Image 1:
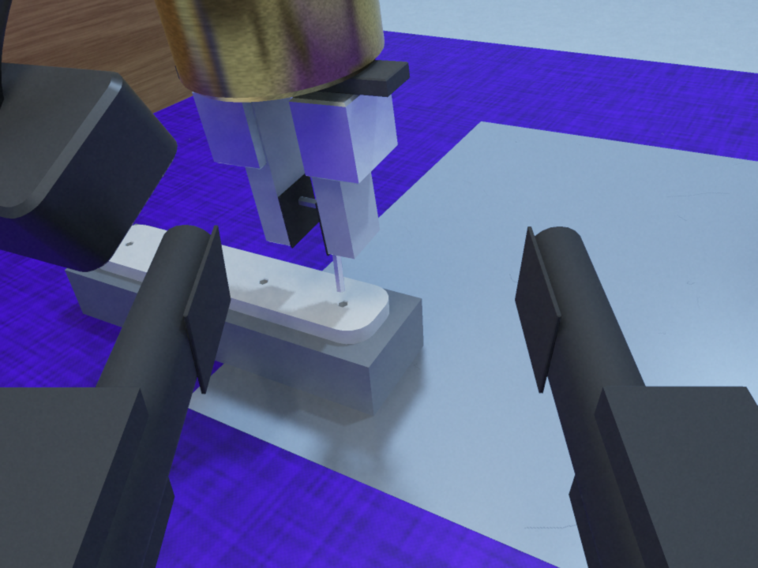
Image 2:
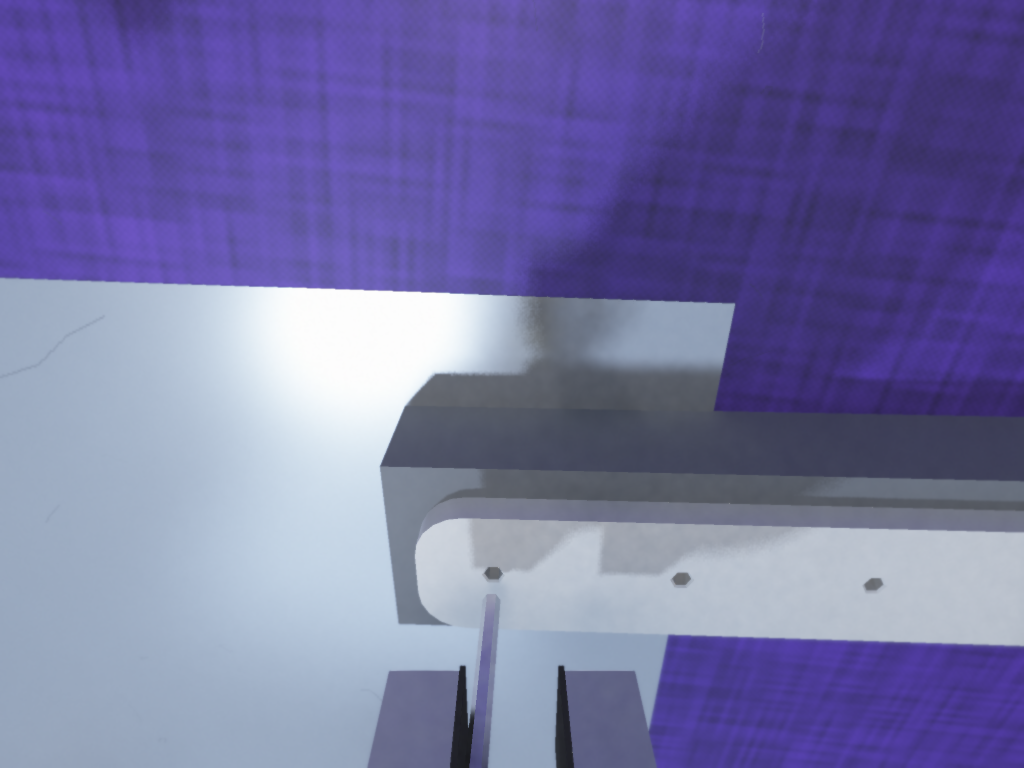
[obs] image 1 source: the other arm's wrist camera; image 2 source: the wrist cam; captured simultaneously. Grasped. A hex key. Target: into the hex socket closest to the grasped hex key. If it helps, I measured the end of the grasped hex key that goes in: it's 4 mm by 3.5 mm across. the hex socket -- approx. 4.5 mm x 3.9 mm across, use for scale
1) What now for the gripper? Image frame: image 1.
It's lined up and straight, so push it straight in.
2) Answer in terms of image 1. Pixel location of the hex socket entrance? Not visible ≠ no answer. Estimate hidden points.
(342, 303)
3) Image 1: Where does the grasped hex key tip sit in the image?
(341, 290)
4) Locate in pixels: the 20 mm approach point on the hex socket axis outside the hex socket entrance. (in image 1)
(338, 266)
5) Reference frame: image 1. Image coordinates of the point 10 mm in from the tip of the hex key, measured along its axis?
(338, 271)
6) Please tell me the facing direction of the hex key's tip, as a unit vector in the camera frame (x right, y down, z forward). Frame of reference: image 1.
[0.05, 0.81, 0.58]
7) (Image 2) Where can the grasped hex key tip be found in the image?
(491, 598)
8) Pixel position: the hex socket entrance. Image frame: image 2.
(493, 574)
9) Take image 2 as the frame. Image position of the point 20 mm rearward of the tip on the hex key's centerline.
(484, 678)
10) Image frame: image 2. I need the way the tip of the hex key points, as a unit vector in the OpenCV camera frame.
[0.04, -0.46, 0.89]
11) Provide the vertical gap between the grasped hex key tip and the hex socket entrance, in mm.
7.3
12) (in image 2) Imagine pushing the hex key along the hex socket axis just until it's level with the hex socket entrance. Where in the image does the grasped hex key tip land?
(493, 574)
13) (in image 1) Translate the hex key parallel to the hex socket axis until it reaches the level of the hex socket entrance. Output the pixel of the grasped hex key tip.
(342, 303)
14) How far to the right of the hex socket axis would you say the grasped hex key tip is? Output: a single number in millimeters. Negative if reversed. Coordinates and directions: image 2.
+0.1
